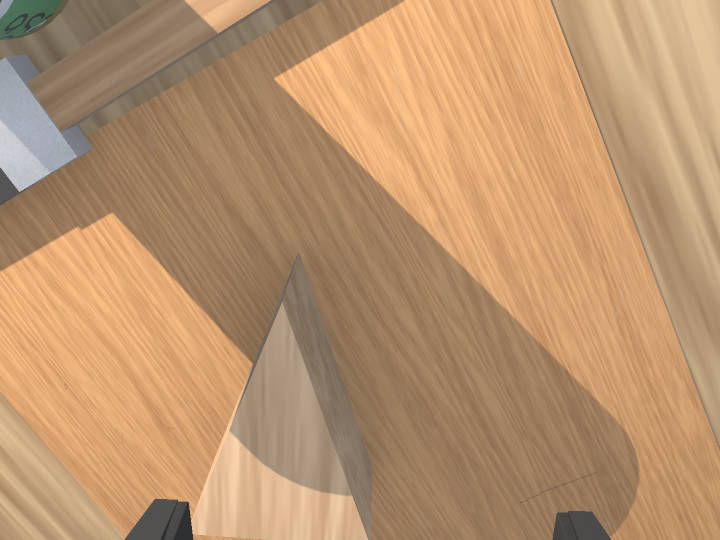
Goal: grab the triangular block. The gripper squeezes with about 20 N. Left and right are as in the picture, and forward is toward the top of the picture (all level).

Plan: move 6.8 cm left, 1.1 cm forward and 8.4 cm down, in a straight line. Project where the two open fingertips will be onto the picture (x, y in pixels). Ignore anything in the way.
(39, 277) and (253, 281)

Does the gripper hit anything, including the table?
No.

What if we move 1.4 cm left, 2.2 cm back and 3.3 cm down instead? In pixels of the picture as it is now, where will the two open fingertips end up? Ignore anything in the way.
(182, 487) and (448, 494)
